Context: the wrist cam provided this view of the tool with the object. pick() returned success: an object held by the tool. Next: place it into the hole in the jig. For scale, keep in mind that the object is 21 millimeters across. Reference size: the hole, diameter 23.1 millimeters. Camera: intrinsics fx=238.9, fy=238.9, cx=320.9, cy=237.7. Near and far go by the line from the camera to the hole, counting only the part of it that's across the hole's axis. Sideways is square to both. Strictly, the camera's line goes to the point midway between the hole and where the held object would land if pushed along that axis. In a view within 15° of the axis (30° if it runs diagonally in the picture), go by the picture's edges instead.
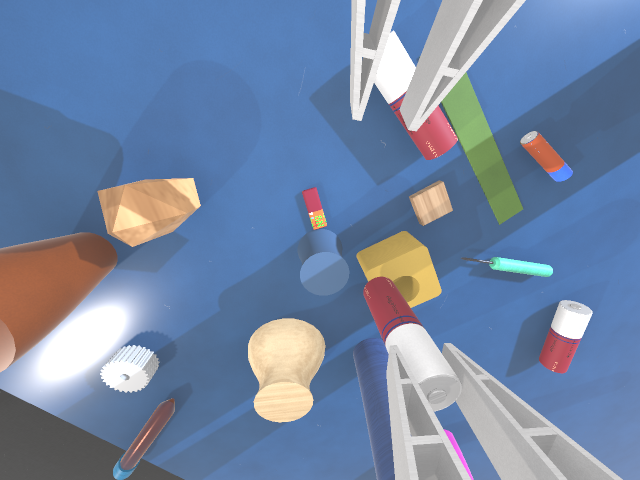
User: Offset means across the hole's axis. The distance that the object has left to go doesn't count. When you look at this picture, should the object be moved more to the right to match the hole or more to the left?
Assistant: right
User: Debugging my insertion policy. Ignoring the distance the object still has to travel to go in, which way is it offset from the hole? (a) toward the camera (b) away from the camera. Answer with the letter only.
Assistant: a
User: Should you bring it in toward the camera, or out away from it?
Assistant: Out away from it
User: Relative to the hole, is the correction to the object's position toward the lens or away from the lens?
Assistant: Away from the lens
